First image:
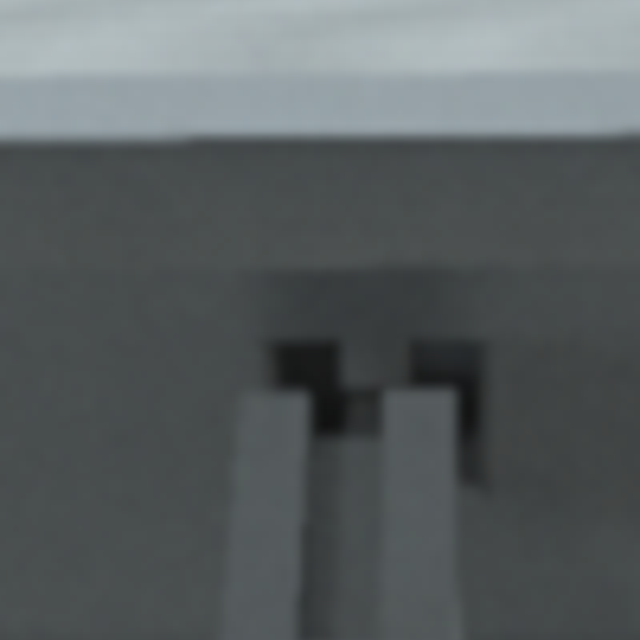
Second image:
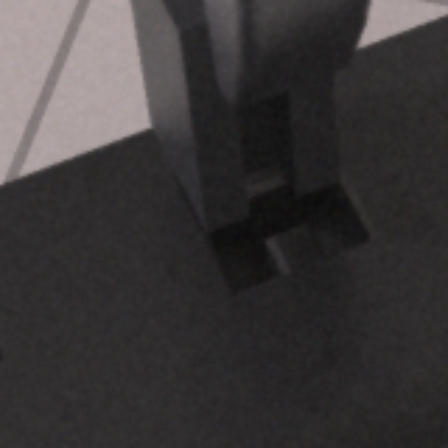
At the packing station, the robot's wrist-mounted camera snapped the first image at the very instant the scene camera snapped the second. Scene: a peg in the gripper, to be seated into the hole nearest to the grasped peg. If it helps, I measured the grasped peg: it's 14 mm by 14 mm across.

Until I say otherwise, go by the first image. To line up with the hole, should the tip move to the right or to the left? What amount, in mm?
2 mm right
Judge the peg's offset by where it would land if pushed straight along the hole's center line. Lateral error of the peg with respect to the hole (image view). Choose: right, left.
Left
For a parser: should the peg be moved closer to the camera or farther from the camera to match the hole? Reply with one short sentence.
It should be moved farther from the camera.
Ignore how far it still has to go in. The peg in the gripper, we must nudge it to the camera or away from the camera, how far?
Away from the camera, 3 mm.
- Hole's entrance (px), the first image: [378, 422]
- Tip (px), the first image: [352, 463]
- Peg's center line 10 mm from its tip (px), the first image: [349, 579]
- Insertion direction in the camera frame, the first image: [0.01, -0.63, 0.78]
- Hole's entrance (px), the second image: [276, 206]
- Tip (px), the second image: [244, 152]
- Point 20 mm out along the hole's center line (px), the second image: [257, 87]
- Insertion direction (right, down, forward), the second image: [-0.01, 0.52, 0.85]
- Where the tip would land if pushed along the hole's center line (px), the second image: [251, 191]
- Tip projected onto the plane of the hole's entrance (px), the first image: [355, 393]
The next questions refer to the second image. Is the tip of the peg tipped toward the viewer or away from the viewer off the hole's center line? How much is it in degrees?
3° away
